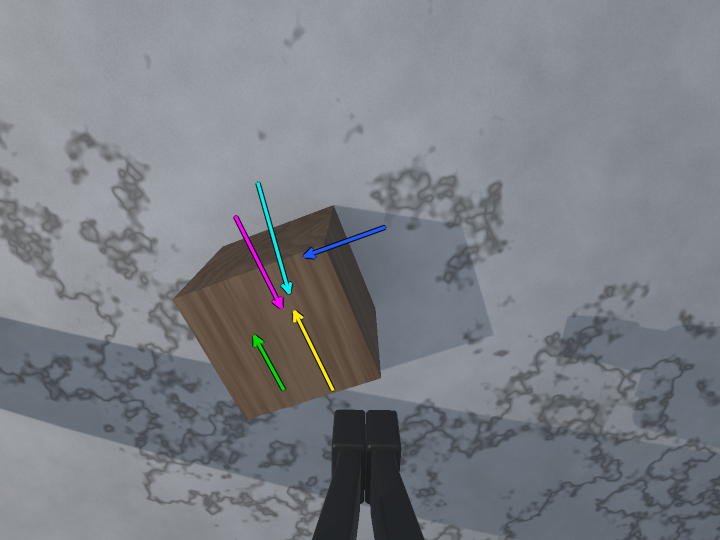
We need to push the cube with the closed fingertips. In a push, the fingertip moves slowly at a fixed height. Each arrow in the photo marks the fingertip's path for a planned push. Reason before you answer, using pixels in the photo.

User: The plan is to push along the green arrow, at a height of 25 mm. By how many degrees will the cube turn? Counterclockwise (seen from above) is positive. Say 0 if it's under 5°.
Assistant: Center of mass: (292, 304)
Path: (283, 389) to (254, 336)
Looking along the push, its line passes 29 mm left of the center of mass.
Pushing on the left turns it clockwise.
Answer: -29
